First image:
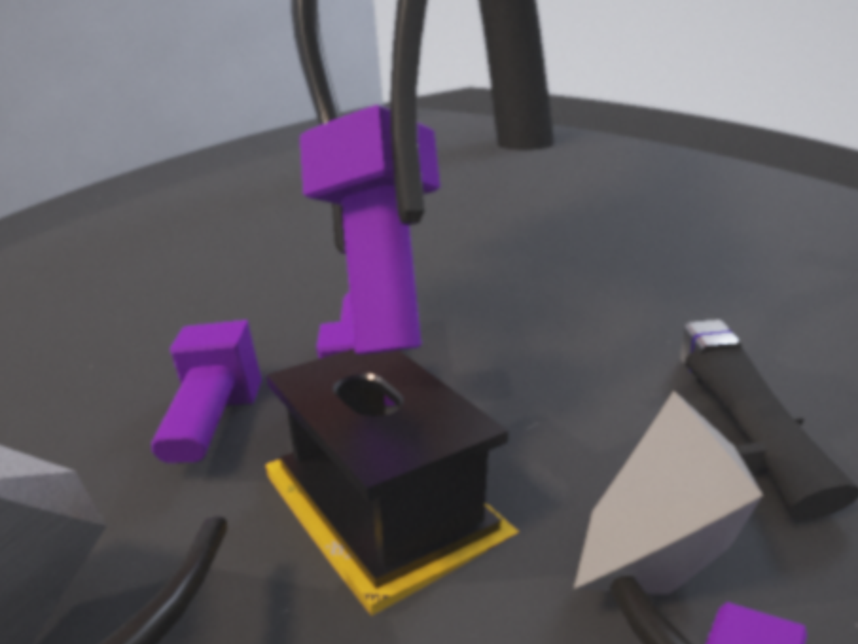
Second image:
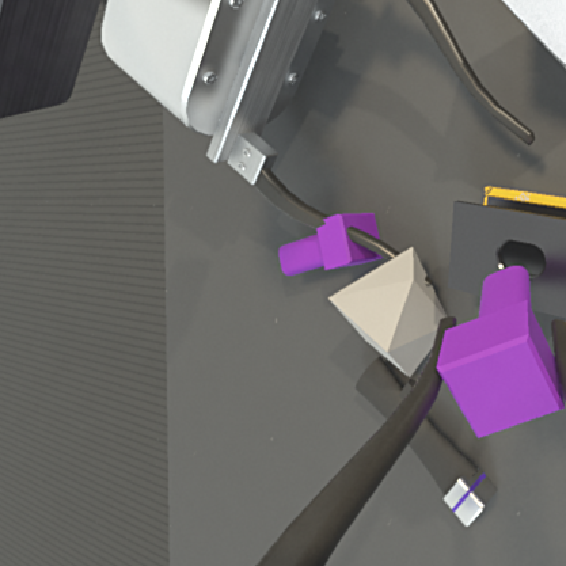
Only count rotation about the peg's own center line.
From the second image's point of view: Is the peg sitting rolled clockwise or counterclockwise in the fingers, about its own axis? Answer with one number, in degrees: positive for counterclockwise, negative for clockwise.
25

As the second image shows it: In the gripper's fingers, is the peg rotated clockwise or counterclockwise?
counterclockwise

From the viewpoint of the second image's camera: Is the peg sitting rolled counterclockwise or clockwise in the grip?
counterclockwise
